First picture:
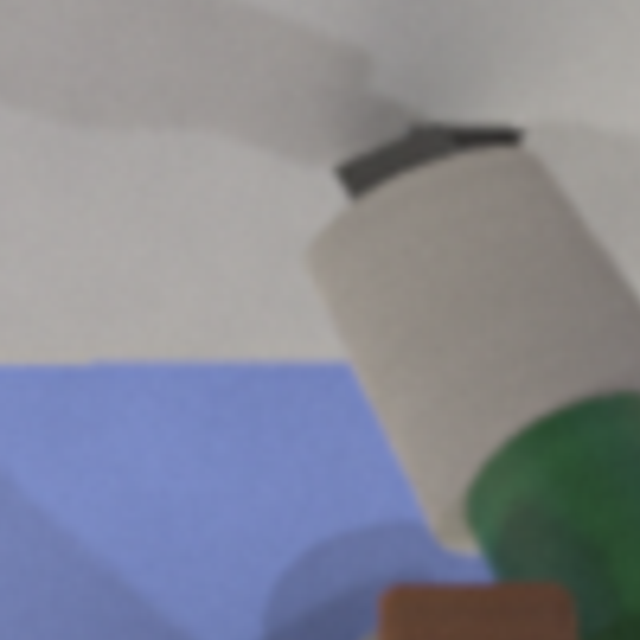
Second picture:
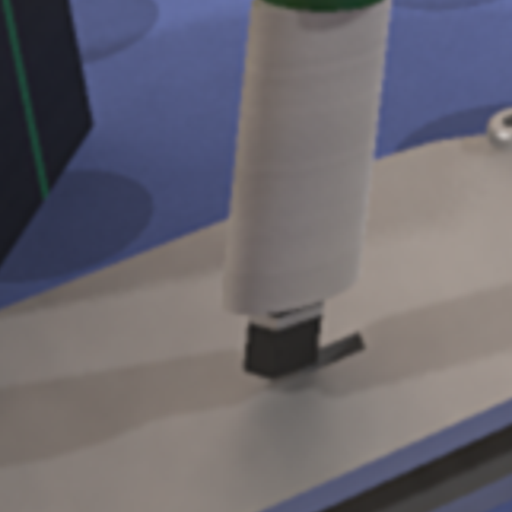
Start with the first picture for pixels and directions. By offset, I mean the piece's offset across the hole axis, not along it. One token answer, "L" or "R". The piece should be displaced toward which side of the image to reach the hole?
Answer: R
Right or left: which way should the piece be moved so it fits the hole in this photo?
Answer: right
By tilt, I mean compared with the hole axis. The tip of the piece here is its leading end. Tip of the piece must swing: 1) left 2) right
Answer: 2
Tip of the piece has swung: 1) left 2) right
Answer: 1
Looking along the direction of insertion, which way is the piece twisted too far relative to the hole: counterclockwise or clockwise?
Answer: counterclockwise
